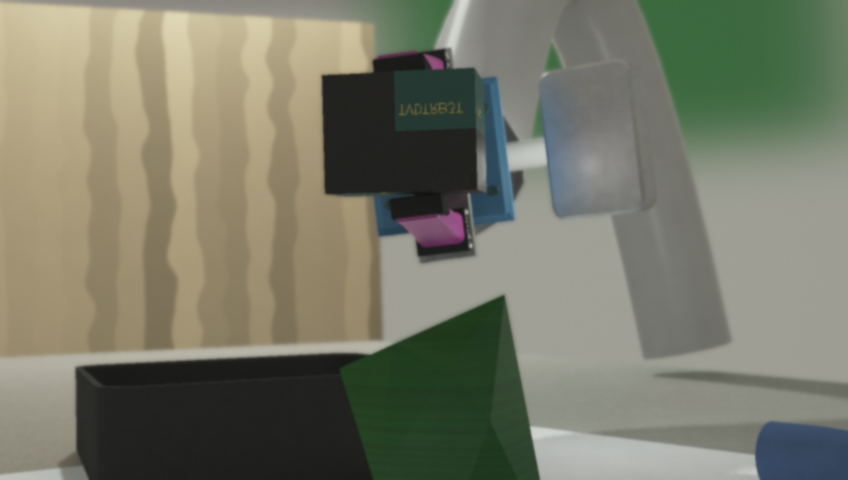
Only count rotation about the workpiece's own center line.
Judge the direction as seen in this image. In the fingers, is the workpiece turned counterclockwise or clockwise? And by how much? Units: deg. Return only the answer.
6 degrees clockwise
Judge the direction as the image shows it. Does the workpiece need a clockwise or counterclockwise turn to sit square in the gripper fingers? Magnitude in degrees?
6 degrees counterclockwise
